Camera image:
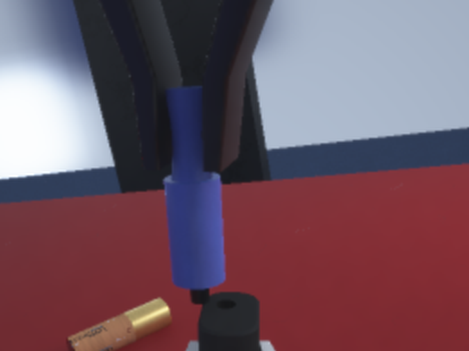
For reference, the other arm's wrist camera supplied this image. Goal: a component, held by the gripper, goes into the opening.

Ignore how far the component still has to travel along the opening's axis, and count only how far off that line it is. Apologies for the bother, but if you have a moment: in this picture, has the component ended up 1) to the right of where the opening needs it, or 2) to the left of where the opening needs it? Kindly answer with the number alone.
2
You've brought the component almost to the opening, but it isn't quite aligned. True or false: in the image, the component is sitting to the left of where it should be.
True
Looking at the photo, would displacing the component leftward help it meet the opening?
No
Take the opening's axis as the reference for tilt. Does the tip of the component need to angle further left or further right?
Further left
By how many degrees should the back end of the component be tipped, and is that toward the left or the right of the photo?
2°, toward the right.
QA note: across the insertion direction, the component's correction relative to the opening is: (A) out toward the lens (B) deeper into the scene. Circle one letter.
A
